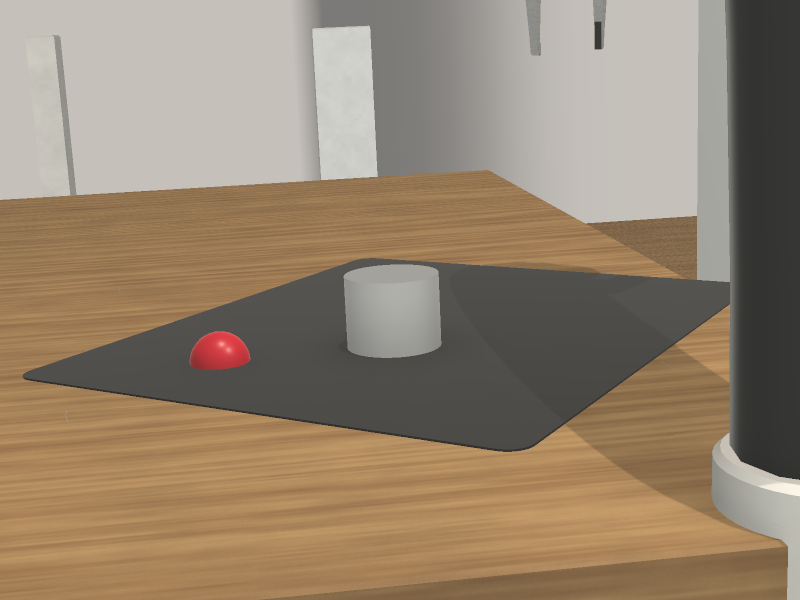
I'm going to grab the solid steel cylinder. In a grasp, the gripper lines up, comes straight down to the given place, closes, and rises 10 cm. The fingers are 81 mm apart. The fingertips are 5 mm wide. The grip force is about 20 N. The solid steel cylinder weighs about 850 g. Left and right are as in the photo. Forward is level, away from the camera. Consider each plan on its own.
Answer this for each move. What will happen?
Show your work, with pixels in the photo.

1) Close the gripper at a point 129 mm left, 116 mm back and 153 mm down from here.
Open fingertips: (340, 340) and (422, 311)
Their height above the table: 11 mm
Way in: clear.
The fingers overlap it by 33 mm from their tips.
Width at the pads: 54 mm
Once gripped, the pads press on it about 10° from head-on.
Weight: about 850 g
Center of mass: (392, 309), 8 mm horizontally from the middle of where it's gripped
The pads can hold that.
Answer: It's held firmly, and lifts cleanly.

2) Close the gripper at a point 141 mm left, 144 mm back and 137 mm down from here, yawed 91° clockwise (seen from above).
Open fingertips: (309, 303) and (417, 317)
Their height above the table: 27 mm
Way in: clear.
The fingers overlap it by 16 mm from their tips.
They meet a corner or a slope.
That's too steep for friction to hold.
Answer: It slips out as the fingers close.

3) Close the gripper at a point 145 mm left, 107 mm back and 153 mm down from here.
Open fingertips: (314, 337) and (398, 309)
Their height above the table: 11 mm
Way in: clear.
The fingers overlap it by 33 mm from their tips.
They meet a corner or a slope.
That's too steep for friction to hold.
Answer: It slips out as the fingers close.

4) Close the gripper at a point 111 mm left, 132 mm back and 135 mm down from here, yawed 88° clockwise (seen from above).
Open fingertips: (357, 294) and (470, 307)
Their height above the table: 29 mm
Way in: a finger hits the solid steel cylinder at (358, 271).
Answer: A finger hits the solid steel cylinder on the way in.

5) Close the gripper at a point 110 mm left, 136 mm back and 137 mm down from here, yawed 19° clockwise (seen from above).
Open fingertips: (356, 316) and (469, 293)
Their height above the table: 28 mm
Way in: clear.
The fingers overlap it by 16 mm from their tips.
They meet a corner or a slope.
That's too steep for friction to hold.
Answer: It slips out as the fingers close.

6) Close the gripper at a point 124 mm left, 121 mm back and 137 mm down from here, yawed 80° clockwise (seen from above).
Open fingertips: (332, 296) and (452, 305)
Their height above the table: 27 mm
Way in: clear.
The fingers overlap it by 17 mm from their tips.
Width at the pads: 55 mm
Once gripped, the pads press on it head-on.
Weight: about 850 g
Center of mass: (392, 309), 2 mm horizontally from the middle of where it's gripped
The pads can hold that.
Answer: It's held firmly, and lifts cleanly.

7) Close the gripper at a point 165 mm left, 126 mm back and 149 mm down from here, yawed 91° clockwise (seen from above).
Open fingertips: (273, 318) and (375, 333)
Their height above the table: 15 mm
Way in: a finger hits the solid steel cylinder at (378, 283).
Answer: A finger hits the solid steel cylinder on the way in.

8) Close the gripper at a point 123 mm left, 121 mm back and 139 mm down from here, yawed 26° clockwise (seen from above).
Open fingertips: (330, 314) and (451, 294)
Their height above the table: 25 mm
Way in: clear.
The fingers overlap it by 19 mm from their tips.
Width at the pads: 55 mm
Once gripped, the pads press on it head-on.
Weight: about 850 g
Center of mass: (392, 309), 1 mm horizontally from the middle of where it's gripped
The pads can hold that.
Answer: It's held firmly, and lifts cleanly.
